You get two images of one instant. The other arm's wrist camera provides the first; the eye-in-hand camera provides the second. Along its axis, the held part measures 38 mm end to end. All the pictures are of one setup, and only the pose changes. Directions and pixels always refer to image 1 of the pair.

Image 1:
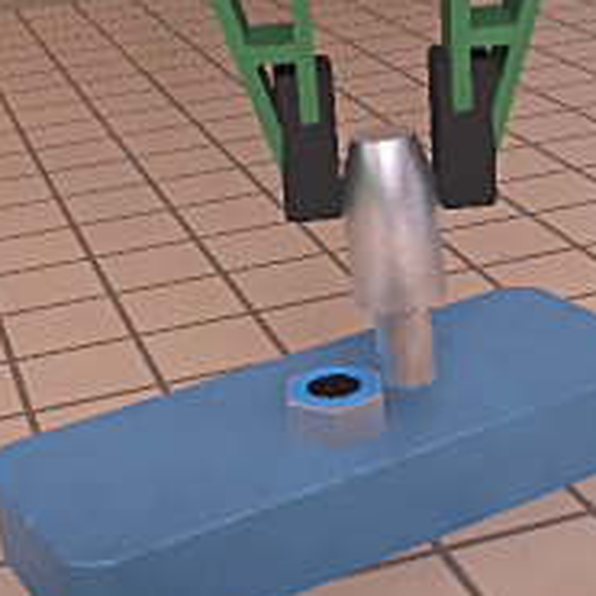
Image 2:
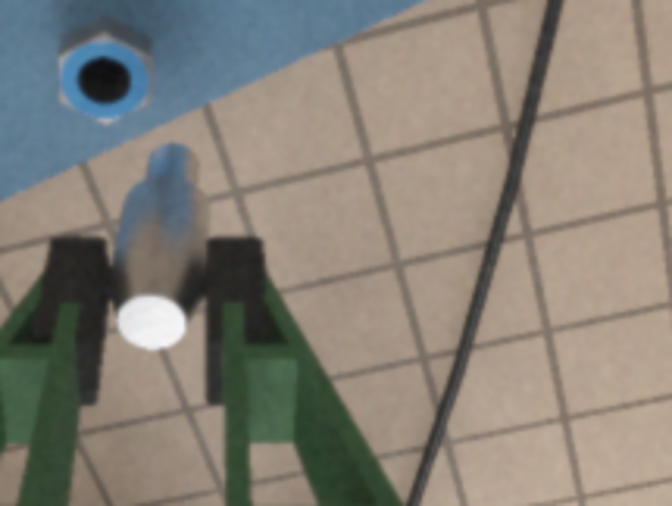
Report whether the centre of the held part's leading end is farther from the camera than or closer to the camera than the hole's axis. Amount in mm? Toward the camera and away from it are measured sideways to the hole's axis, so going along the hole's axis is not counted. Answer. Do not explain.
closer, 11 mm

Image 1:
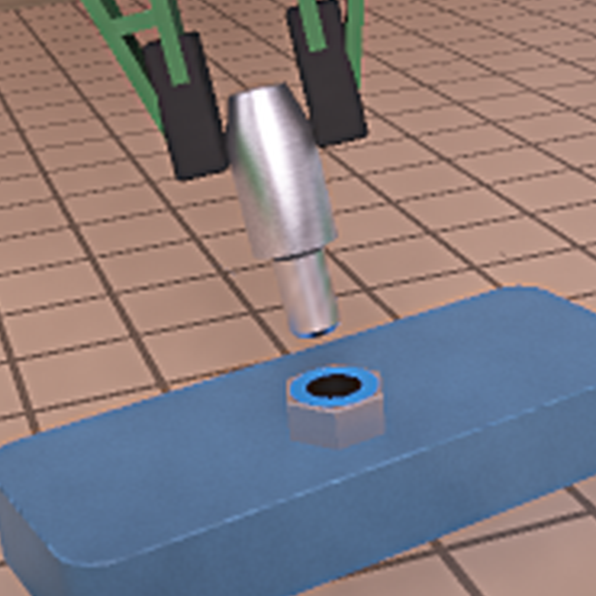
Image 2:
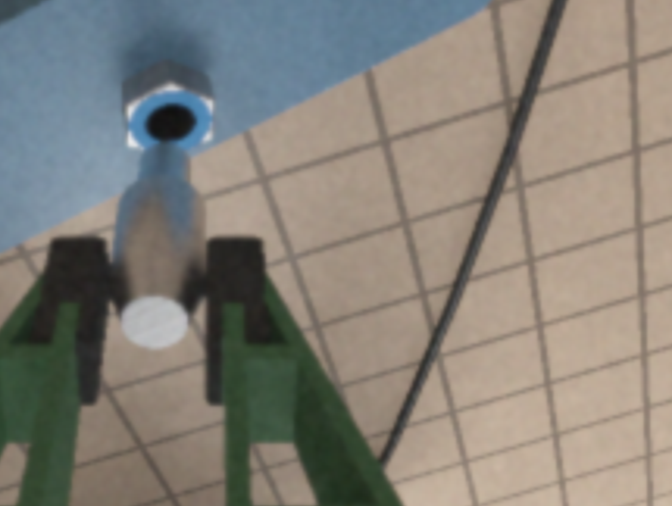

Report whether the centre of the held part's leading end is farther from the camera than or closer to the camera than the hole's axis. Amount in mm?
0 mm

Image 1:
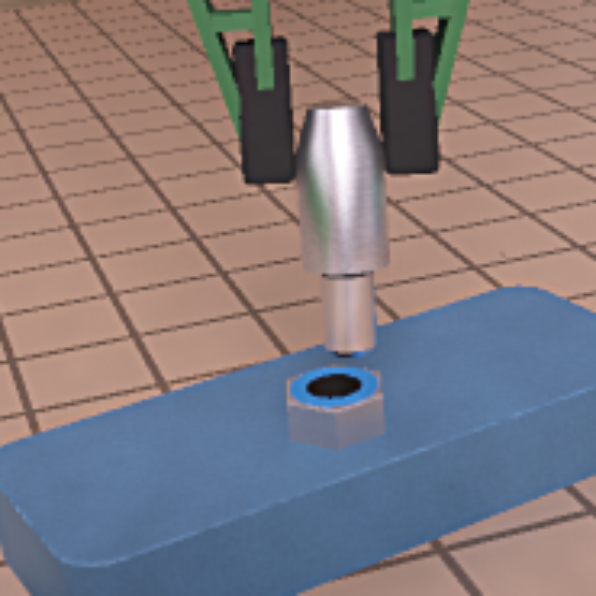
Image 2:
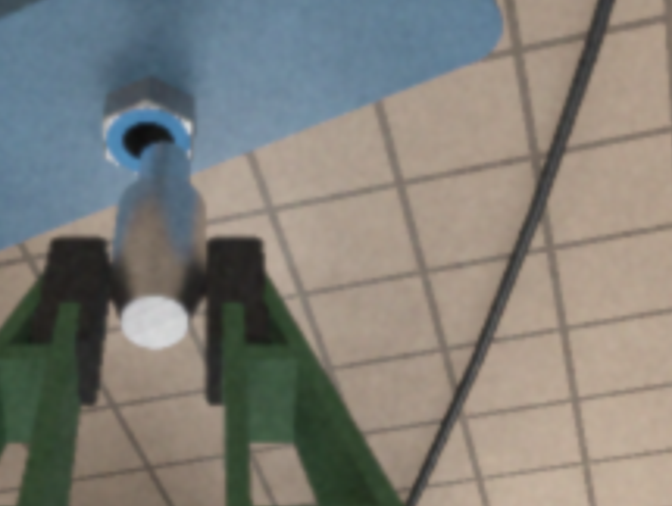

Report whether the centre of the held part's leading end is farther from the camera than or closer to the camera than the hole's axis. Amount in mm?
farther, 1 mm

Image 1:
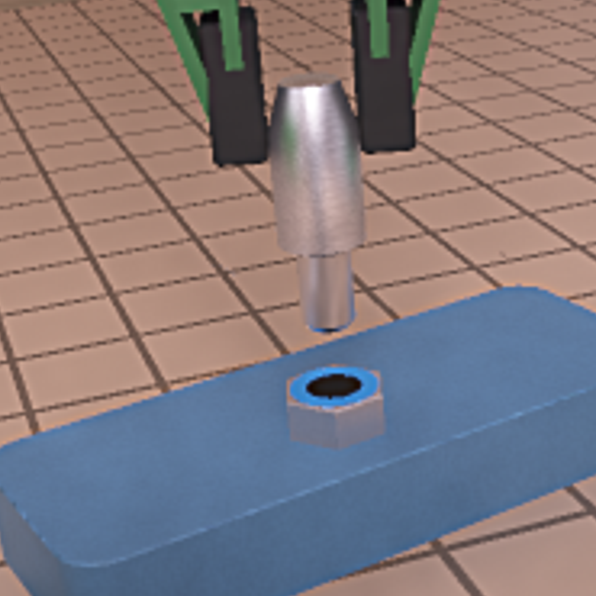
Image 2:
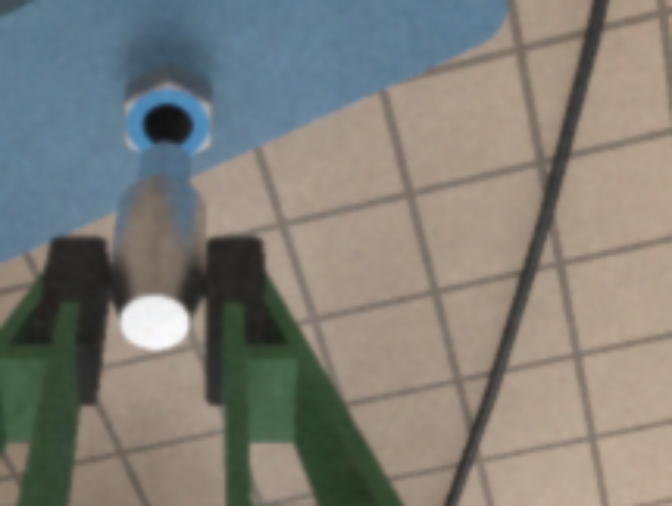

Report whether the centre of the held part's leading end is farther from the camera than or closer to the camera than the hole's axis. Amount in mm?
0 mm
